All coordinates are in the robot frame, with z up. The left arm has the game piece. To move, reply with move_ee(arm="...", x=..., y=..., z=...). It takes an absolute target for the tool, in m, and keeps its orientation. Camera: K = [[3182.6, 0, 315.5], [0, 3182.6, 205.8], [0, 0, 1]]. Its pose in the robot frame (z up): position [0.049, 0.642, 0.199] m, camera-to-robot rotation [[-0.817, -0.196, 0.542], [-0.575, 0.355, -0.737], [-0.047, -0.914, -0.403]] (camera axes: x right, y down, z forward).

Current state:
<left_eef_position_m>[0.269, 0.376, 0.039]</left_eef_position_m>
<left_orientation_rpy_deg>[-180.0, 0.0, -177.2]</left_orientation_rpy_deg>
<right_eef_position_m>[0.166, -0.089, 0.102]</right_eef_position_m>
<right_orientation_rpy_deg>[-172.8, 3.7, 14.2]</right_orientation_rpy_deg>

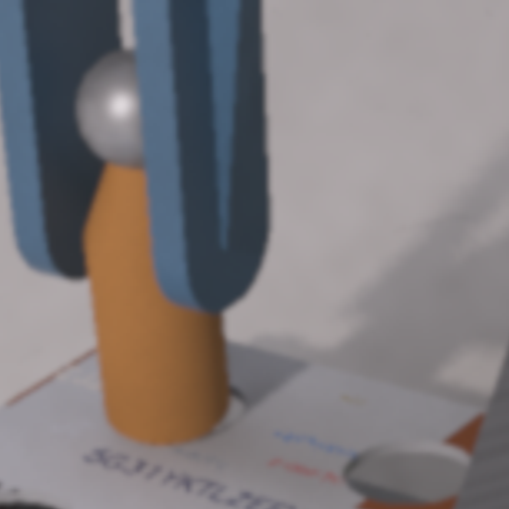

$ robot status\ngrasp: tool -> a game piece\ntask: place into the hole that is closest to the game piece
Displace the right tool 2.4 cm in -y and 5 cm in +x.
move_ee(arm="right", x=0.216, y=-0.113, z=0.102)
